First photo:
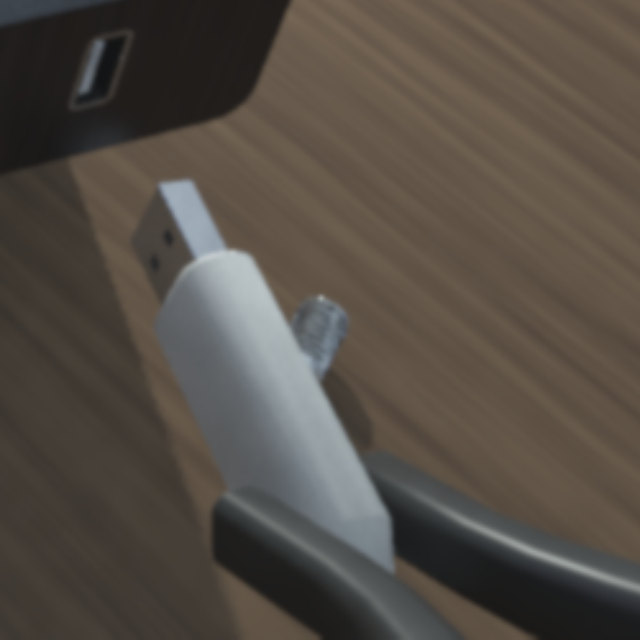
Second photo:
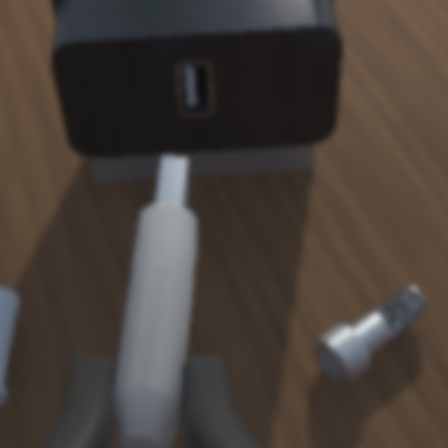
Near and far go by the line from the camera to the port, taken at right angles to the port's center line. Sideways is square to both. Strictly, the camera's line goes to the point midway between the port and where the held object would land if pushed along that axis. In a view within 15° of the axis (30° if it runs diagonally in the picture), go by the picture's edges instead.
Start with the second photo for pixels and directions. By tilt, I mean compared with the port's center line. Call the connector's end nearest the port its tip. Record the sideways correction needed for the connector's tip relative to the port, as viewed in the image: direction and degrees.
Left, 7°
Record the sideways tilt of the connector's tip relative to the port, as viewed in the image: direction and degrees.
Right, 7°
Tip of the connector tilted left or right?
Right
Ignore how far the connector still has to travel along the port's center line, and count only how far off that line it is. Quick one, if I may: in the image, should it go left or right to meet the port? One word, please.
right
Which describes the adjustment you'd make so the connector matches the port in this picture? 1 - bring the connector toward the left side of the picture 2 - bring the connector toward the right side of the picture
2
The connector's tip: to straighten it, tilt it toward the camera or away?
Away, by 3°.
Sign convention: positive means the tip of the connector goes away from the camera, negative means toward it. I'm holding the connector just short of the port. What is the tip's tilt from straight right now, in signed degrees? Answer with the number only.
-3
